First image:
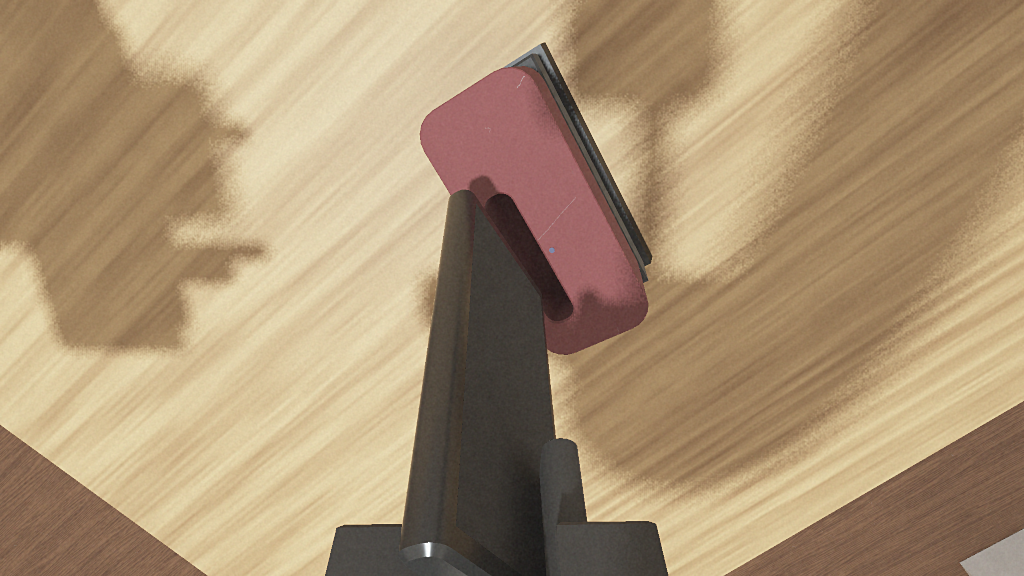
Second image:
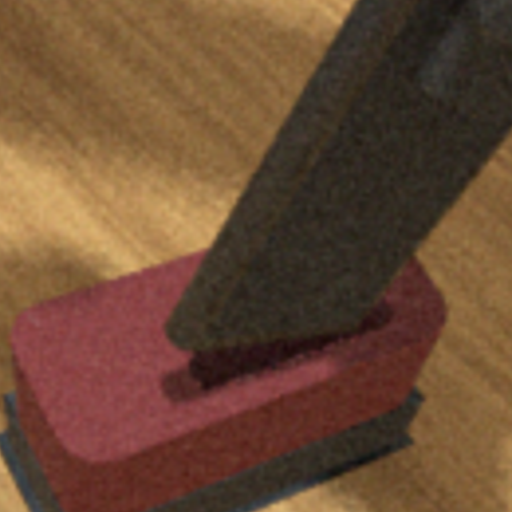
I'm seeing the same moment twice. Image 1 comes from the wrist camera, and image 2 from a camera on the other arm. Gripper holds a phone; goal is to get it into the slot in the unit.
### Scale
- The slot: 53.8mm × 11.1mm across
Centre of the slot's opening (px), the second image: (293, 336)
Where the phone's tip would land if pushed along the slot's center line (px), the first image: (505, 235)

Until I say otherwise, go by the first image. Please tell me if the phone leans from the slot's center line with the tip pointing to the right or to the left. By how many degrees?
Left, 13°

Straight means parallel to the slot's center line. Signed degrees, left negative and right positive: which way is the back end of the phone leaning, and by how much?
+13°
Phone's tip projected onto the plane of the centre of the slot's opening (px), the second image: (254, 365)
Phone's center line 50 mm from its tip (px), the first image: (498, 363)

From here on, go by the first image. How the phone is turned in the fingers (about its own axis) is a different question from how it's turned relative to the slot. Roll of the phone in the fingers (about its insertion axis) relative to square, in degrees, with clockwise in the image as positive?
-30°
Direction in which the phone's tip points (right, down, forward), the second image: [-0.46, 0.51, 0.73]

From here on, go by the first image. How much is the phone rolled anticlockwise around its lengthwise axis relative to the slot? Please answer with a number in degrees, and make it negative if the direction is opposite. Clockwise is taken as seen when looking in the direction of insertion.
-2

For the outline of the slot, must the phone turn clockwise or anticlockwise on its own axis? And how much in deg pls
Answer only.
Anticlockwise, 2°
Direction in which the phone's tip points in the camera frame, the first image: [-0.02, -0.64, 0.77]

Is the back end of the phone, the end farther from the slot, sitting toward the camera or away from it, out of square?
Away from it

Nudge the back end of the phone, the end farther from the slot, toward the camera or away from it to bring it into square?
Toward the camera
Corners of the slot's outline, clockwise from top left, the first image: (479, 204), (506, 189), (577, 314), (551, 325)
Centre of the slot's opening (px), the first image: (530, 260)
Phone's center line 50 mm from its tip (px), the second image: (376, 167)
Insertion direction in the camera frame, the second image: [-0.19, 0.43, 0.88]
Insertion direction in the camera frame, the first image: [0.13, -0.40, 0.91]
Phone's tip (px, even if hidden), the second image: (263, 328)
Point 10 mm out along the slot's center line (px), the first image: (527, 270)
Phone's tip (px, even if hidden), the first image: (498, 250)
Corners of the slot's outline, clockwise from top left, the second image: (182, 354), (376, 284), (399, 319), (203, 393)

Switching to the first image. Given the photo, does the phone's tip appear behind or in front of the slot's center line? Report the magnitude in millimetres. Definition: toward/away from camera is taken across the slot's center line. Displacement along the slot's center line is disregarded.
In front, 5.8 mm

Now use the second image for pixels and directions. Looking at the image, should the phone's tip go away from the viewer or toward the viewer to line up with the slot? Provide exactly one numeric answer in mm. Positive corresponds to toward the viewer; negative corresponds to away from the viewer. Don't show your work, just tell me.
-10.9

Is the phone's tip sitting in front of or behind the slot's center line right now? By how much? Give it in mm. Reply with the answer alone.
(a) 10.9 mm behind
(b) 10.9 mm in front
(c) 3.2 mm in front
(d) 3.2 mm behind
b
